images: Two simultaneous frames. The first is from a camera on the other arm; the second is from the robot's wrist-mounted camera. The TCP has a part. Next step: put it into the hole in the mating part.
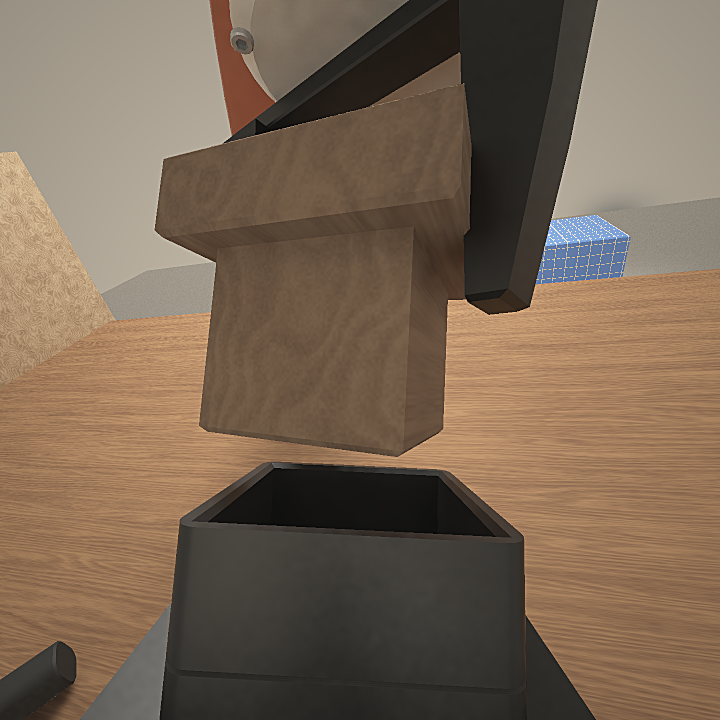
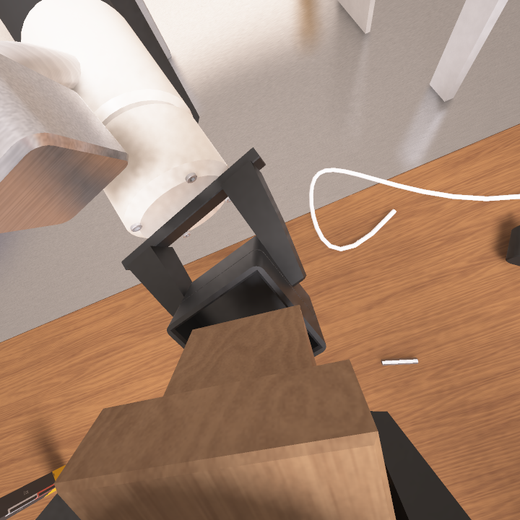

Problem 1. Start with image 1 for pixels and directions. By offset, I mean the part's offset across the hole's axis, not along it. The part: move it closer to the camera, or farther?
Closer
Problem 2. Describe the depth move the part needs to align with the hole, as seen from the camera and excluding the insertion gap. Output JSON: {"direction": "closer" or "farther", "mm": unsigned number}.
{"direction": "closer", "mm": 3.5}
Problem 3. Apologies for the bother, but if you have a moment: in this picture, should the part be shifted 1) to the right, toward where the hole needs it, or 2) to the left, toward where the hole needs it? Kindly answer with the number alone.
1
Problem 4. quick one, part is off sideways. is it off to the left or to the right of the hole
to the left
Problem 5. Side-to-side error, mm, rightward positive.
-3.7 mm
